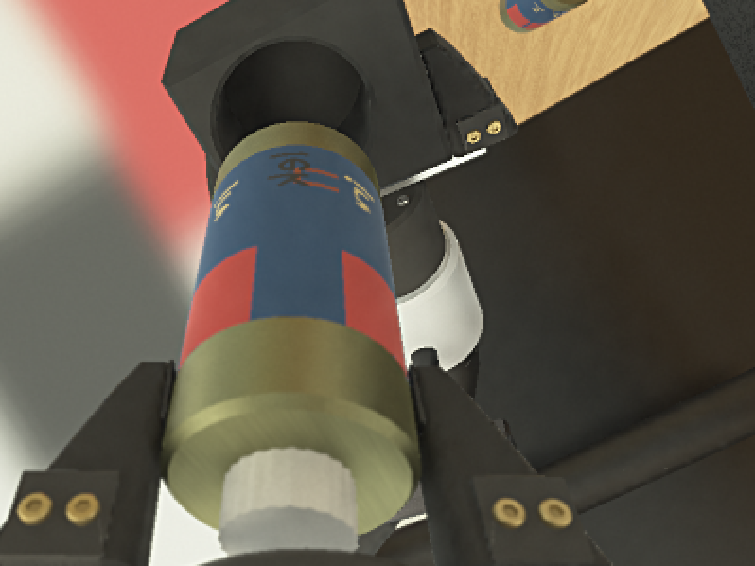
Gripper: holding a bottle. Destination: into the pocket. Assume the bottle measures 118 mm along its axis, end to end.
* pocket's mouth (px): (294, 126)
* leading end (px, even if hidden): (296, 198)
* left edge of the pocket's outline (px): (216, 131)
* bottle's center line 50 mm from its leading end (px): (294, 301)
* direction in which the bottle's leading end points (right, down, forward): [0.03, -0.72, 0.69]
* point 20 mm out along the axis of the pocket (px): (295, 153)
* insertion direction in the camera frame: [-0.01, -0.72, 0.69]
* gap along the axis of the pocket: 37.8 mm
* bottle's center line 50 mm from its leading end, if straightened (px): (302, 301)
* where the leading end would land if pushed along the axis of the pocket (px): (294, 142)
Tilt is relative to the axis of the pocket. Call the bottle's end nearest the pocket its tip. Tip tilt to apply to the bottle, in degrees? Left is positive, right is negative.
+2°
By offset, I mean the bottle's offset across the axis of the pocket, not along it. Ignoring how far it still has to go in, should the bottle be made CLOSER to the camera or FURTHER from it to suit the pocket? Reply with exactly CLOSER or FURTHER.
CLOSER
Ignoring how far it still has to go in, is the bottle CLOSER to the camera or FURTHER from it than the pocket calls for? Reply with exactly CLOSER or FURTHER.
FURTHER
